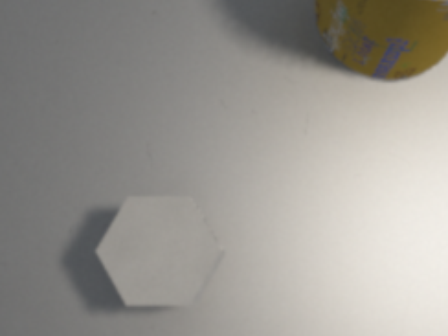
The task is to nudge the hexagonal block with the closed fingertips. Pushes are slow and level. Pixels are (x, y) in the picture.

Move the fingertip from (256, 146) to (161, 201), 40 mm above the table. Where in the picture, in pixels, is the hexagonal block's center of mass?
(164, 252)

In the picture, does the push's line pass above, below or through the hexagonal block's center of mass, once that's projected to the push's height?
Above it

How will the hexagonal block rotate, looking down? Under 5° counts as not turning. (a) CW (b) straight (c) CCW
c
